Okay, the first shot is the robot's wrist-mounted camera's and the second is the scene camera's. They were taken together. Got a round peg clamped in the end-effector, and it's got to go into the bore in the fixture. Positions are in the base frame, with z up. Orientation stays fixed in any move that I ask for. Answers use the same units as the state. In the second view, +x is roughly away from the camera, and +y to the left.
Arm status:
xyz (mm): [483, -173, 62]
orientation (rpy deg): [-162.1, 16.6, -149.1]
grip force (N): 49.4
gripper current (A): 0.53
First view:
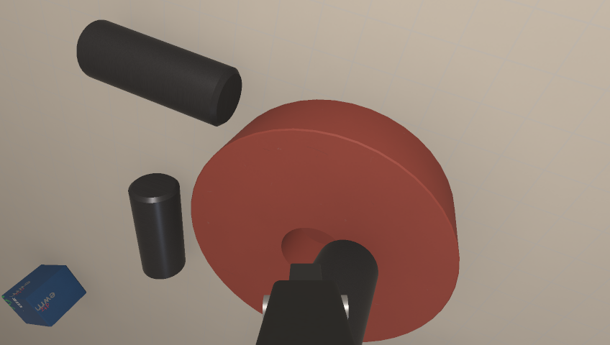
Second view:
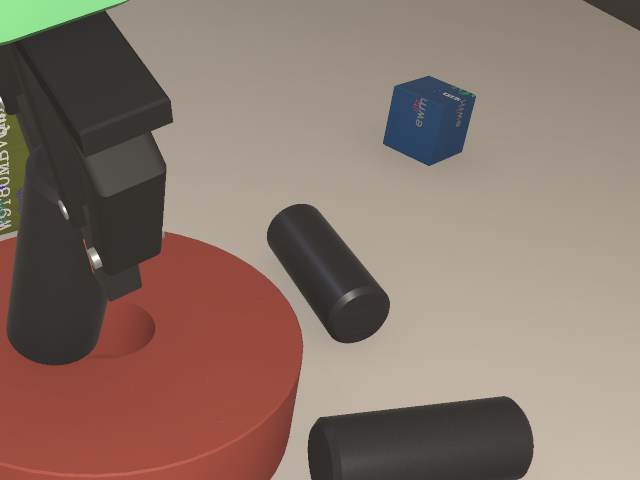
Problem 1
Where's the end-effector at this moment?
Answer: [483, -173, 62]
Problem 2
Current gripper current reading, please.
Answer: 0.53 A
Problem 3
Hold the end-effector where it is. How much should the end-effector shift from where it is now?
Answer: [0, 0, 0]
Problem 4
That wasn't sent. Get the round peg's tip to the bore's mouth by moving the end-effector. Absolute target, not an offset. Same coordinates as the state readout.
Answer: [491, -187, 59]
